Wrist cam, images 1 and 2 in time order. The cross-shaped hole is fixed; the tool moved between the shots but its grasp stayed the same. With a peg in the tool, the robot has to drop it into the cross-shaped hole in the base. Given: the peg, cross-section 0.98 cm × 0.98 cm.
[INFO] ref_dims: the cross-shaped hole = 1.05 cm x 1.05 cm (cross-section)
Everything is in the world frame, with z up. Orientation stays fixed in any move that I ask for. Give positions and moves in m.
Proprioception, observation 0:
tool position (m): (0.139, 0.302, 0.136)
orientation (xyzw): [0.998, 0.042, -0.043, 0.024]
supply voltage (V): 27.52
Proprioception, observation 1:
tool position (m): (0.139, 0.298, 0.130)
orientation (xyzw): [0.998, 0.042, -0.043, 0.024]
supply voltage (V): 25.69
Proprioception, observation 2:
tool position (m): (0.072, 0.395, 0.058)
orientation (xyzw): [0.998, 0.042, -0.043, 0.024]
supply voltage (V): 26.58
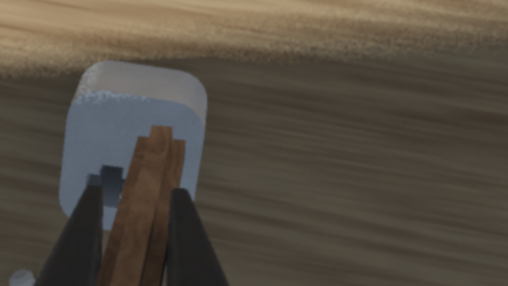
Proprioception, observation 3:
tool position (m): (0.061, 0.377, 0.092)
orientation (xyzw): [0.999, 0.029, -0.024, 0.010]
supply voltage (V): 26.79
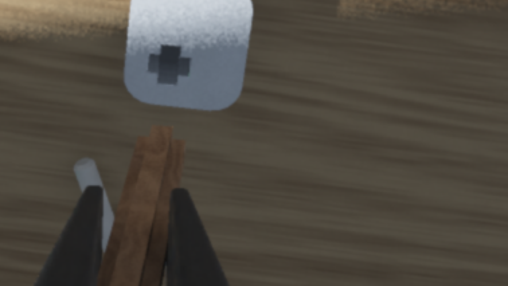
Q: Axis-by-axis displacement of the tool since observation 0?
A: (-0.078, 0.075, -0.044)
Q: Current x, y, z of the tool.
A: (0.061, 0.377, 0.092)
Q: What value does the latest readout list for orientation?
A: [0.999, 0.029, -0.024, 0.010]
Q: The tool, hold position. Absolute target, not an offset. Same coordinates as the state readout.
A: (0.061, 0.377, 0.092)
